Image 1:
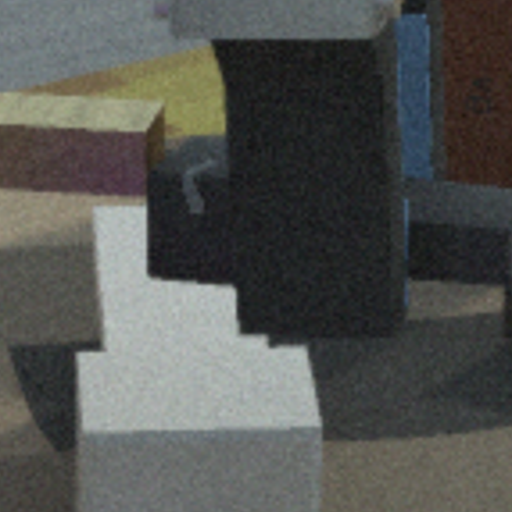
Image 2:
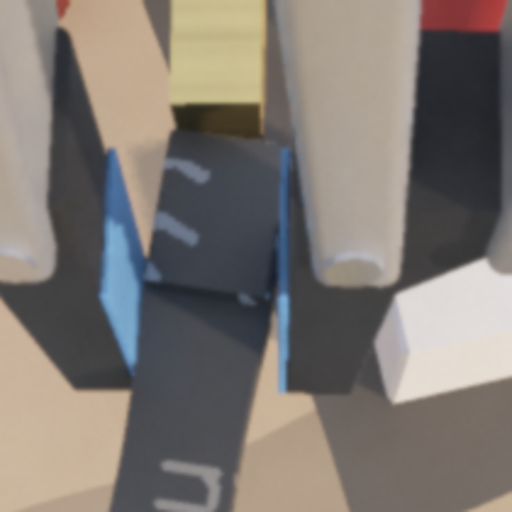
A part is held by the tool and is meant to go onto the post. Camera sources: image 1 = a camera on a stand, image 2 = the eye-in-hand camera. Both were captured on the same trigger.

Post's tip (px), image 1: [155, 149]
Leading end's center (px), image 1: [169, 205]
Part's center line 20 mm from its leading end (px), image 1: [369, 224]
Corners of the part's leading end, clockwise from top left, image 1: [145, 171], [193, 132], [193, 239], [145, 280]
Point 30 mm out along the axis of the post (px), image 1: [466, 167]
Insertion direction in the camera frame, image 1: [-0.99, -0.04, 0.14]
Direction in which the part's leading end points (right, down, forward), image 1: [-0.96, -0.06, 0.28]
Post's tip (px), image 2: [217, 121]
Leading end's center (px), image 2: [234, 163]
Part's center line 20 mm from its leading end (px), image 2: [204, 332]
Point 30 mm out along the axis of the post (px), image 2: [210, 396]
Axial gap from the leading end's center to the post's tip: 0.1 cm
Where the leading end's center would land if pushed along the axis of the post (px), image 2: [234, 154]
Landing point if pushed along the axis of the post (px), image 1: [157, 205]
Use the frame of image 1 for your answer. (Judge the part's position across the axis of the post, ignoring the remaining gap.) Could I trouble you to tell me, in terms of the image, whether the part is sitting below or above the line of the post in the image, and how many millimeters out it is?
Below, 5 mm
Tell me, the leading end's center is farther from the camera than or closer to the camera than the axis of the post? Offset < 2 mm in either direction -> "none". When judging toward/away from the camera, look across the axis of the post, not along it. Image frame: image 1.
Farther
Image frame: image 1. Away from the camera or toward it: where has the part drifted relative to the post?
Away from it
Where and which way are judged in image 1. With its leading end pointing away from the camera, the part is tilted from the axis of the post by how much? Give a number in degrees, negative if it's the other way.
8
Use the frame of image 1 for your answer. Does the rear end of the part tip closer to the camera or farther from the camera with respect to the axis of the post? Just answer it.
Closer
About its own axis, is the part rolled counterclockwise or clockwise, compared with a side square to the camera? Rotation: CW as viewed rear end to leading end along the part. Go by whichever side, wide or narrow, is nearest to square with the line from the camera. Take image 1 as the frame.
Counterclockwise
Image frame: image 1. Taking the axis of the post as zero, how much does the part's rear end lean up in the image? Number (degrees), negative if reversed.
-2
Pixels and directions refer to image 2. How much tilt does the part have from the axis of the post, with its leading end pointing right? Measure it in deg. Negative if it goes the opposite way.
8
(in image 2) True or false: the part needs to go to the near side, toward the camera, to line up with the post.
True
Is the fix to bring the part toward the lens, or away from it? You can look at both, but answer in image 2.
Toward the lens, 6 mm.
